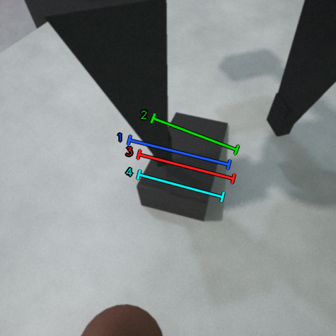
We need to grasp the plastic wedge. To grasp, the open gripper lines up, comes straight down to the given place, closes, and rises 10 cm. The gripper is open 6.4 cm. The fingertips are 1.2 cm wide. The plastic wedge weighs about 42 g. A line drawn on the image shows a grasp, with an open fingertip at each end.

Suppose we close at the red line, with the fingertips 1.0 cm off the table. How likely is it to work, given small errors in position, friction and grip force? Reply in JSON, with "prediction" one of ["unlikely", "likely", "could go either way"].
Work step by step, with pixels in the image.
Open fingertips: [138, 154] and [233, 178]
Way in: clear.
The fingers overlap it by 0.9 cm from their tips.
Width at the pads: 4.0 cm
Once gripped, the pads press on it head-on.
Weight: about 42 g
Center of mass: [184, 167], 0.0 cm horizontally from the middle of where it's gripped
The pads can hold that.
Answer: {"prediction": "likely"}
